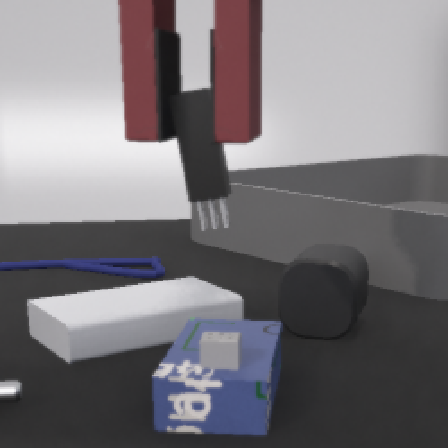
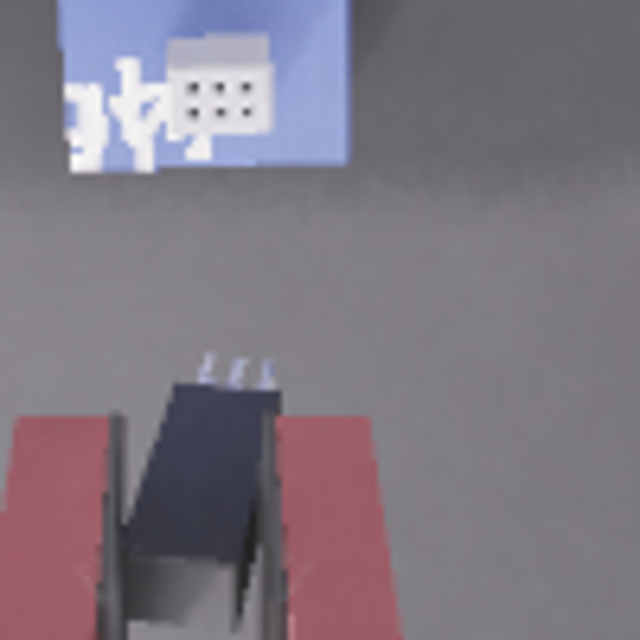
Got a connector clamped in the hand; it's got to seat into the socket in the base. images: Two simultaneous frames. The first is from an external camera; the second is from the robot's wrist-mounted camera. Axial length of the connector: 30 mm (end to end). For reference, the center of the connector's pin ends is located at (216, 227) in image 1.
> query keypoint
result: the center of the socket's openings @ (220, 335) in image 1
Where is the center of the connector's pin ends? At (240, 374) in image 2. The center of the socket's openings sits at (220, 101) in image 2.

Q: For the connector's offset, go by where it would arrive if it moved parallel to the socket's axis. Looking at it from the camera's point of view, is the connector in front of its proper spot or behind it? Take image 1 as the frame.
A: front

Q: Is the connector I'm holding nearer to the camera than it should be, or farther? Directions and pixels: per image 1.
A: It's nearer than it should be.

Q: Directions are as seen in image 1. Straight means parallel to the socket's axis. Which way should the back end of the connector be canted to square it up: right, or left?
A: It should be canted right.
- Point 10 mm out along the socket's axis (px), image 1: (220, 297)
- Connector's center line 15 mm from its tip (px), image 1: (203, 159)
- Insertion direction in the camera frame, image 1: [-0.01, 0.94, 0.33]
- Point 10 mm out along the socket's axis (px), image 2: (221, 146)
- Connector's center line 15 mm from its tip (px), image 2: (211, 476)
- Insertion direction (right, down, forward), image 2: [0.00, -0.46, 0.89]
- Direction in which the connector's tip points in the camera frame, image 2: [0.17, -0.46, 0.87]
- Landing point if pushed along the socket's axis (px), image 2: (233, 215)
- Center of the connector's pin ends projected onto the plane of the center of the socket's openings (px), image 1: (217, 351)

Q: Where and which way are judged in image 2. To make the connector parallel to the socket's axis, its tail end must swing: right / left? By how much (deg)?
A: 10.0° right

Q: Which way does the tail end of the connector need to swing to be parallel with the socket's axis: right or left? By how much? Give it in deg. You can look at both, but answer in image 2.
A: 10.0° right

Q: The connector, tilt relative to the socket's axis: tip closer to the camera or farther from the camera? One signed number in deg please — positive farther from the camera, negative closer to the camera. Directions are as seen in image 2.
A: 0.0

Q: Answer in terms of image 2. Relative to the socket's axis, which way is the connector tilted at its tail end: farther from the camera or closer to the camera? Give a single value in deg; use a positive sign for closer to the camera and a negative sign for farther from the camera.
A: 0.0
